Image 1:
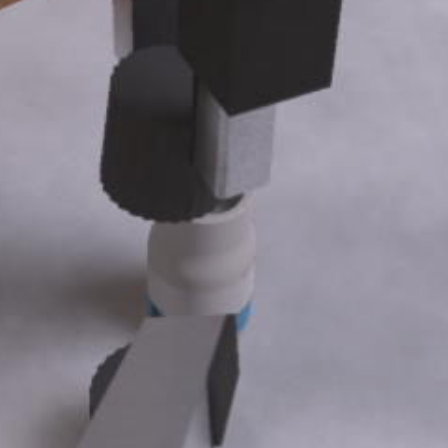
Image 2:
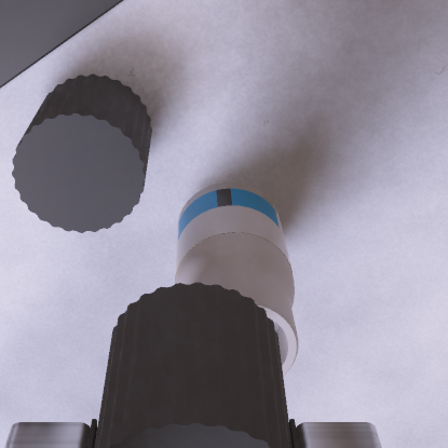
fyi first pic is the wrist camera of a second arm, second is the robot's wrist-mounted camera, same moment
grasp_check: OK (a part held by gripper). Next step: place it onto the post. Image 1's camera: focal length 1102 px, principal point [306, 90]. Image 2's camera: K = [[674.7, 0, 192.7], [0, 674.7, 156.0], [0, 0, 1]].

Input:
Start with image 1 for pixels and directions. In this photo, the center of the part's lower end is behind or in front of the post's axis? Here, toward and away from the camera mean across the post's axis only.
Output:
In front
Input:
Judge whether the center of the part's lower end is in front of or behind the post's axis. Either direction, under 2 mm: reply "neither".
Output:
In front
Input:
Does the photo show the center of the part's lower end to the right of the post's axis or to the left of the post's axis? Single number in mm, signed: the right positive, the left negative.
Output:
-10.9
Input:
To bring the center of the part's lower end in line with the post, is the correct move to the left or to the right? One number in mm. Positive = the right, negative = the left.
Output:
10.9
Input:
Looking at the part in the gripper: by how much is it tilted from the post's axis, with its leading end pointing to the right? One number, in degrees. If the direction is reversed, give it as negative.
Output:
-6.1
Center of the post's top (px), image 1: [205, 186]
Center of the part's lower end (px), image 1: [164, 178]
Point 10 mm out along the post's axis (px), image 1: [206, 160]
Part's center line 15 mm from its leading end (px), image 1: [171, 133]
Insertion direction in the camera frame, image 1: [-0.09, 0.78, 0.62]
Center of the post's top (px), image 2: [240, 349]
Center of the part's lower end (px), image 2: [194, 345]
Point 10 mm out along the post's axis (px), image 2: [243, 380]
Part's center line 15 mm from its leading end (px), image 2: [193, 410]
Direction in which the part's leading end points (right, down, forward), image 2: [0.01, -0.52, 0.86]
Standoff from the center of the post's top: 19.3 mm
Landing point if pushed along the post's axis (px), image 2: [194, 286]
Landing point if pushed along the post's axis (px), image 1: [163, 231]
